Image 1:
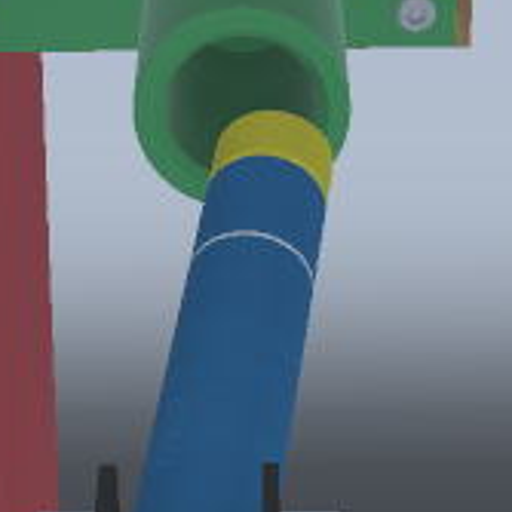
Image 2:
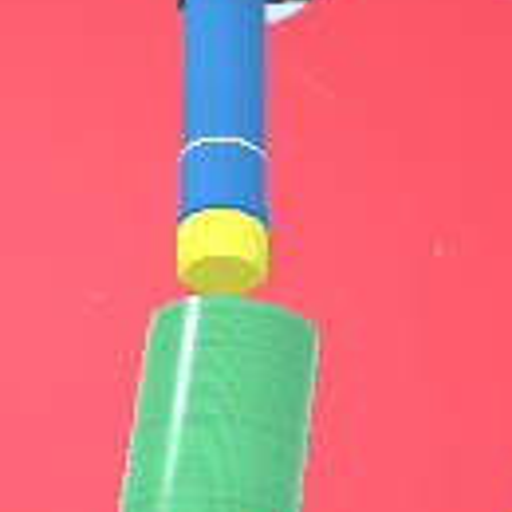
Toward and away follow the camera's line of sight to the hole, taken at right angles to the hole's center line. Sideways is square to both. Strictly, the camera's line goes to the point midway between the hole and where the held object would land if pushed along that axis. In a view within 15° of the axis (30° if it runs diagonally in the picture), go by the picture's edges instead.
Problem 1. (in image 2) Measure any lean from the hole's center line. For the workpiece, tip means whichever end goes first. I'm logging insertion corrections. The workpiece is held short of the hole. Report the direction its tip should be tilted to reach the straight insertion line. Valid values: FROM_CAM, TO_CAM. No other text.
FROM_CAM
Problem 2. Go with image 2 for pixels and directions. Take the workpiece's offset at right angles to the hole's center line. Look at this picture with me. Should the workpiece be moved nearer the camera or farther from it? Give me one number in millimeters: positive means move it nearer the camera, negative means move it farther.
-2.5 mm
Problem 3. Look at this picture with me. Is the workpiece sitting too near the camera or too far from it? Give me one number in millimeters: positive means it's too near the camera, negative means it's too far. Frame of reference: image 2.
+2.5 mm
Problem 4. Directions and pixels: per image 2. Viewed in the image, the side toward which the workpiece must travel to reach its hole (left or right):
Right
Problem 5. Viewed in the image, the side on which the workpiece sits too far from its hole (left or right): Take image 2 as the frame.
Left
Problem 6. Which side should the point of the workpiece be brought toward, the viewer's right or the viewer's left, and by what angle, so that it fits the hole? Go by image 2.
The viewer's left, 6°
